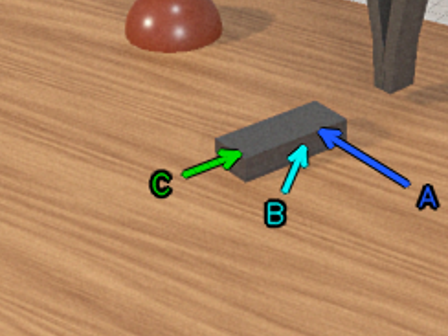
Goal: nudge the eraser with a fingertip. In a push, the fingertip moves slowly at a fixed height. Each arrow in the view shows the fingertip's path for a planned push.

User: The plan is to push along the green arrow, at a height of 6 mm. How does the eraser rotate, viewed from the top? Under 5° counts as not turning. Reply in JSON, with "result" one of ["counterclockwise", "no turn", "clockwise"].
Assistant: {"result": "no turn"}
